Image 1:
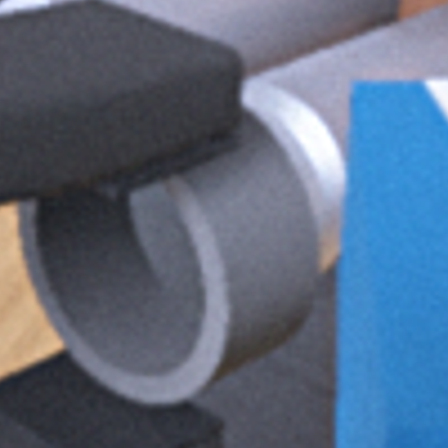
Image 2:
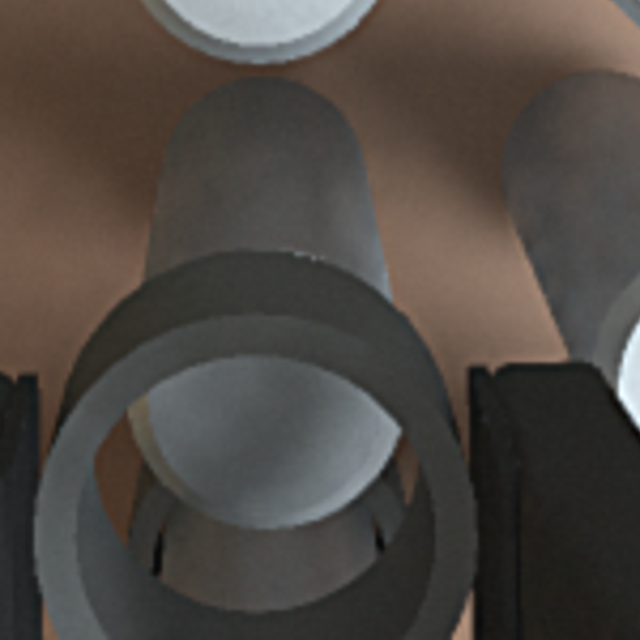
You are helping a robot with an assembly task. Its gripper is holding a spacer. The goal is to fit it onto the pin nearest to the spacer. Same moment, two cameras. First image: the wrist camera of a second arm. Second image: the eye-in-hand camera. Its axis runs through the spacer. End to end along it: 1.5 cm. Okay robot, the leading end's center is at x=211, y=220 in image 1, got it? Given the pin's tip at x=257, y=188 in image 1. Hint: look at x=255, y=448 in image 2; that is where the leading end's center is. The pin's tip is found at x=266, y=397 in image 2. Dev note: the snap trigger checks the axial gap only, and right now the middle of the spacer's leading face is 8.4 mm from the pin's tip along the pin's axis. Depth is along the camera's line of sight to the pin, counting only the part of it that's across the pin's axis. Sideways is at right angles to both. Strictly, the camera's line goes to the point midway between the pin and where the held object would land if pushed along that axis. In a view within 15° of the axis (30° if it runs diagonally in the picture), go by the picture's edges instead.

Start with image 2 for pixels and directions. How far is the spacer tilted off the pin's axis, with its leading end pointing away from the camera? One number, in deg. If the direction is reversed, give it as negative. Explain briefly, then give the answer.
Leading end at x=255, y=448
10 mm back along its center line: x=255, y=506
If it were straight, that would be at x=255, y=506
The difference has a component of 0.0 px nearer to the camera
At about 13.27 px/mm, that's 0.0 / 13.27 = 0.0 mm
Its rear end leans asin(0.0 / 10) = 0° that way
Final answer: 0
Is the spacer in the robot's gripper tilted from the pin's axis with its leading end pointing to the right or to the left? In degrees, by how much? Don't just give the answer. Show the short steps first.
Leading end at x=255, y=448
10 mm back along its center line: x=255, y=506
If it were straight, that would be at x=255, y=506
The difference has a component of 0.0 px to the left
At about 13.27 px/mm, that's 0.0 / 13.27 = 0.0 mm
Its rear end leans asin(0.0 / 10) = 0° that way
Final answer: 0°
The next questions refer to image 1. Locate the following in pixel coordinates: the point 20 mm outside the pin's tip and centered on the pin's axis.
x=132, y=243
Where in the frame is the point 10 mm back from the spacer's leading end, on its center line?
x=147, y=248
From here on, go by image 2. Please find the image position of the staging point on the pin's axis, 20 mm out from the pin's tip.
x=268, y=506
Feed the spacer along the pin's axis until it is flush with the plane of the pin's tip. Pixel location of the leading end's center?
x=255, y=406
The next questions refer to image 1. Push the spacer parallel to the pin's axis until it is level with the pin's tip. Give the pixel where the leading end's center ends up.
x=261, y=197
